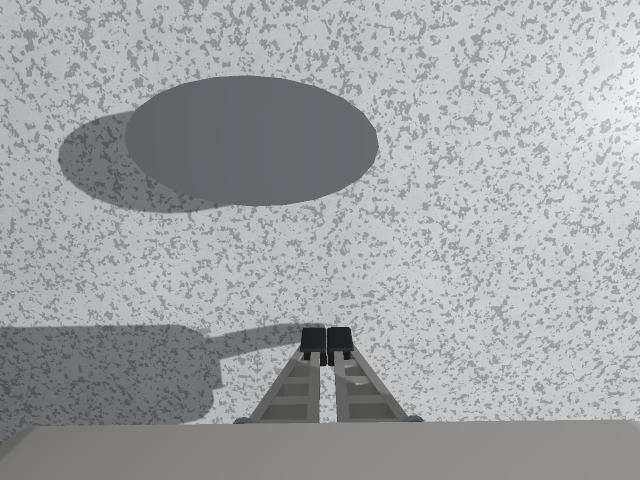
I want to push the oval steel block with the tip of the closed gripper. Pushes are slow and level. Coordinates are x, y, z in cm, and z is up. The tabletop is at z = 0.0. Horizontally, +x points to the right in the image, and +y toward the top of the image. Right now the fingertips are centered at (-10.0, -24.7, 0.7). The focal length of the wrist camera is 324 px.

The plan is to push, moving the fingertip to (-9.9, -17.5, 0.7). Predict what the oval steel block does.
It slides, and turns counterclockwise by about 25° (seen from above).
